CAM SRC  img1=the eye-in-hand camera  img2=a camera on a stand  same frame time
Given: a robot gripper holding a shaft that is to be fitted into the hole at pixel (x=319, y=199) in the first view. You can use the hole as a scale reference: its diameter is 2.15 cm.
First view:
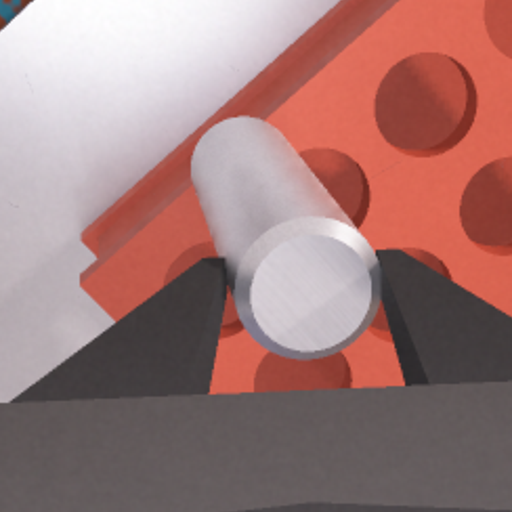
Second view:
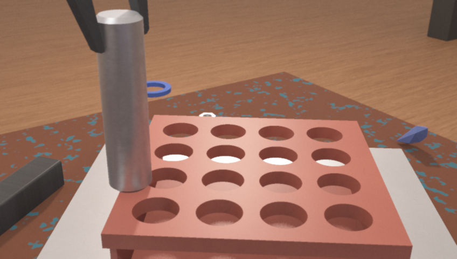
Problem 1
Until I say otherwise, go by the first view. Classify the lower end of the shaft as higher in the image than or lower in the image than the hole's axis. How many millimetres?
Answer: Higher, 7 mm

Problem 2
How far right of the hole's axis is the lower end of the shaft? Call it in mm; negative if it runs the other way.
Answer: -16

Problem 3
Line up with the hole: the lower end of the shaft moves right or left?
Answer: Right

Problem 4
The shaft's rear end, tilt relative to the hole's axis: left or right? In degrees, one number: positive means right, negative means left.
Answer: 0.0

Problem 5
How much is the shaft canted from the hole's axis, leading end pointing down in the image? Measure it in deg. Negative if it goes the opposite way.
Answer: 0.0
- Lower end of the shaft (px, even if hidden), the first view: (241, 166)
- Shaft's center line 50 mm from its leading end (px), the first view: (276, 230)
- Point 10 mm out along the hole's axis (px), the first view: (327, 211)
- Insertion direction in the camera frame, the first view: [-0.13, -0.30, 0.95]
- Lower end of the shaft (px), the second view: (130, 183)
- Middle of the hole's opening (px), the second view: (165, 177)
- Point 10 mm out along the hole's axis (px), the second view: (165, 160)
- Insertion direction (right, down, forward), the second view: [-0.01, 0.91, 0.42]
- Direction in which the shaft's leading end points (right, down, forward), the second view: [-0.01, 0.91, 0.42]
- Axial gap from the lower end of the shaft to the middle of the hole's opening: 0 mm
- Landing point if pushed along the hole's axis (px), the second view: (130, 184)
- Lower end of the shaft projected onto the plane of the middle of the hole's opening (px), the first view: (241, 166)
